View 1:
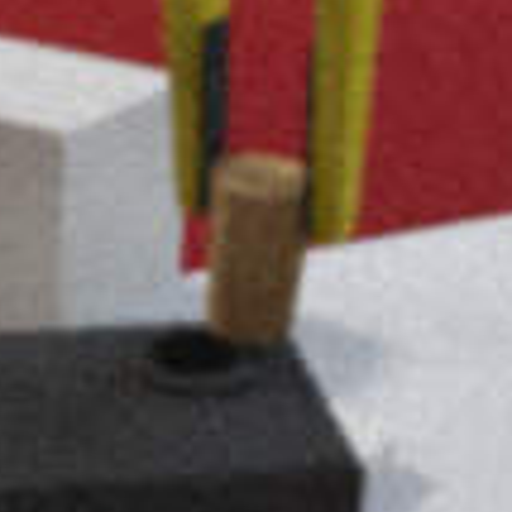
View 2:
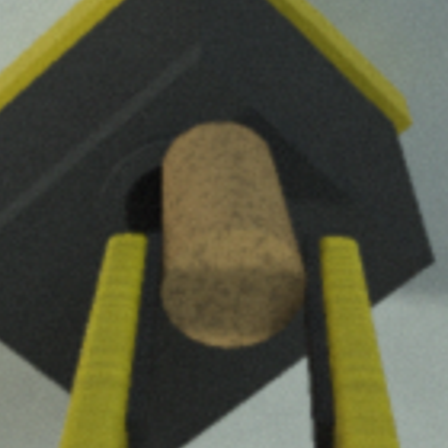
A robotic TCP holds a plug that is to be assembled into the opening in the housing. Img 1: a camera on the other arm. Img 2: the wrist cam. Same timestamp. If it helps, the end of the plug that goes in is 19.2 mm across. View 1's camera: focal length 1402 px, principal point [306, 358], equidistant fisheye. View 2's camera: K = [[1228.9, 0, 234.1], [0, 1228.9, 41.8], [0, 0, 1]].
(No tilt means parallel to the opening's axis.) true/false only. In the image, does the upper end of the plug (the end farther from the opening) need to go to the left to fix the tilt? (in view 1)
true
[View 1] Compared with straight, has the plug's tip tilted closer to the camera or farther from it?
Farther from the camera.
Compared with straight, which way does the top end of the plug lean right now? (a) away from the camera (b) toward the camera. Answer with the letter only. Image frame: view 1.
b
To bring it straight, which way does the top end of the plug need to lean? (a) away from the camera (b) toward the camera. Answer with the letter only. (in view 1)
a
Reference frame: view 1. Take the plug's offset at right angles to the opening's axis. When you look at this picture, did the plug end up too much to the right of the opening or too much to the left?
right
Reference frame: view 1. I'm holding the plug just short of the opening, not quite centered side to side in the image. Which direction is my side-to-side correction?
Leftward.
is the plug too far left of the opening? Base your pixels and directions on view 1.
no
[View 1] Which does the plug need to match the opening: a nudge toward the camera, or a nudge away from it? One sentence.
It needs a nudge toward the camera.
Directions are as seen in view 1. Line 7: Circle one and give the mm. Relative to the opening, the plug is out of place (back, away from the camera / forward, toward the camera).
Back, away from the camera, 6.5 mm
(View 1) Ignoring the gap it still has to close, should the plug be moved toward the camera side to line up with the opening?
Yes
